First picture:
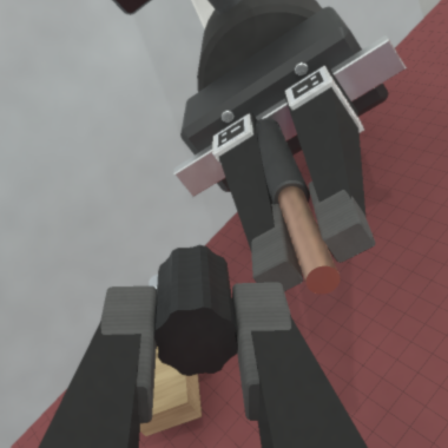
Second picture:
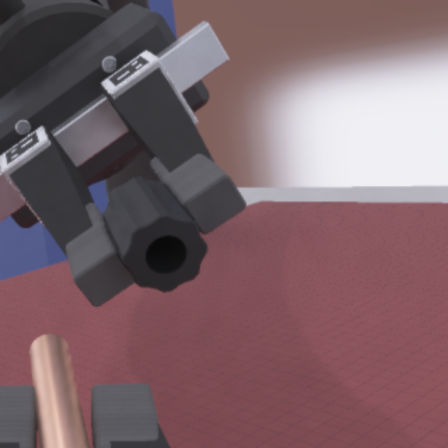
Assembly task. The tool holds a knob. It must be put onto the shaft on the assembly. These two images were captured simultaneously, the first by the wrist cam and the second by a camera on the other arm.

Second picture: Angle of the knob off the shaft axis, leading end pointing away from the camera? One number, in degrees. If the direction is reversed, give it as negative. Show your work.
Leading end at (166, 254)
20 mm back along its center line: (143, 217)
If it were straight, that would be at (144, 219)
The difference has a component of 2.6 px towards the camera
At about 4.22 px/mm, that's 2.6 / 4.22 = 0.6 mm
Its rear end leans asin(0.6 / 20) = 2° that way, so its leading end points away from the camera
So: 2
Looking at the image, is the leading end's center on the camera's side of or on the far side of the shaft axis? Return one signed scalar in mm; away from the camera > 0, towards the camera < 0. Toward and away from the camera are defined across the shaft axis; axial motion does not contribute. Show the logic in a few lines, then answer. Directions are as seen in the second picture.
The second picture: leading end at (166, 254), shaft at (49, 351)
The first picture: leading end at (193, 275), shaft at (322, 280)
Let g be the gap along the axis, d the offset away from the second picture's camera, and s the offset to the right in the second picture
s ≈ 27.8 mm
In the second picture it looks 14.4 mm out along the axis: 0.52 g - 0.84 d + 0.17 s = 14.4
In the first picture it looks -10.2 mm out along the axis: 0.6 g + 0.8 d - 0.06 s = -10.2
Solving: g = 0.6 mm, d = -11.1 mm
So: -11.1
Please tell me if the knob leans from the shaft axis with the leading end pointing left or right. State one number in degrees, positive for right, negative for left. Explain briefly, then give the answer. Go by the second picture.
Leading end at (166, 254)
20 mm back along its center line: (143, 217)
If it were straight, that would be at (144, 219)
The difference has a component of 0.6 px left
At about 4.6 px/mm, that's 0.6 / 4.6 = 0.1 mm
Its rear end leans asin(0.1 / 20) = 0° that way
So: 0
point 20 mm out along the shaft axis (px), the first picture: (345, 338)
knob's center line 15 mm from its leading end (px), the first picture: (195, 315)
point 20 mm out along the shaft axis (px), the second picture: (42, 305)
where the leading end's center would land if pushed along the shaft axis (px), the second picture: (167, 256)
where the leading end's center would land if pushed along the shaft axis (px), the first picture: (193, 273)
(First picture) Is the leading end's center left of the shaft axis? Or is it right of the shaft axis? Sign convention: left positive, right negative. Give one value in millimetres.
28.7
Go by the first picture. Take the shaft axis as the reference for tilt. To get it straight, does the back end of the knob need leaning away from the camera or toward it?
Away from the camera
